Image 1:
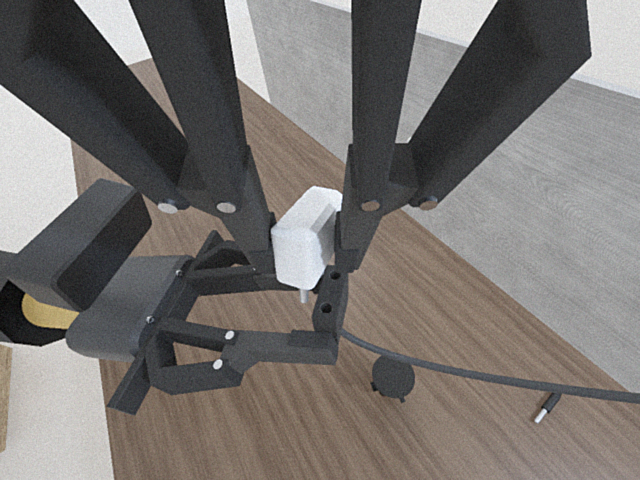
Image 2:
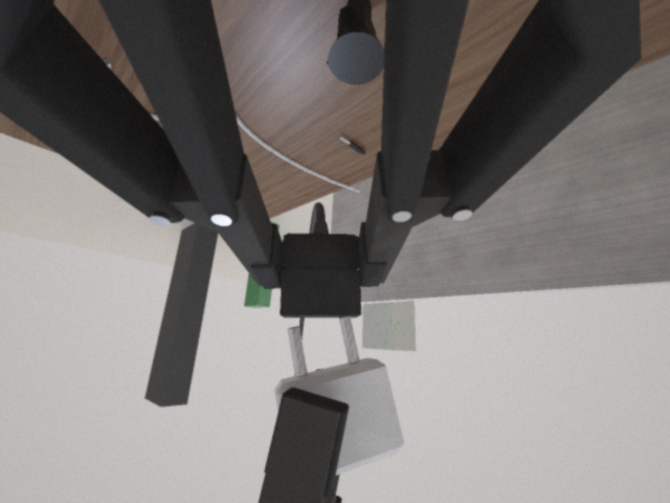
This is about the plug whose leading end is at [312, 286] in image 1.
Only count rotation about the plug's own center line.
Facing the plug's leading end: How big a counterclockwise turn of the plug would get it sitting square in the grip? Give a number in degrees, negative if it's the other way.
-23

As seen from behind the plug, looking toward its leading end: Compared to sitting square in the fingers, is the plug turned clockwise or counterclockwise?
Clockwise

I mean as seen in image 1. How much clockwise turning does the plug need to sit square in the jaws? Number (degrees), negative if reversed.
-23
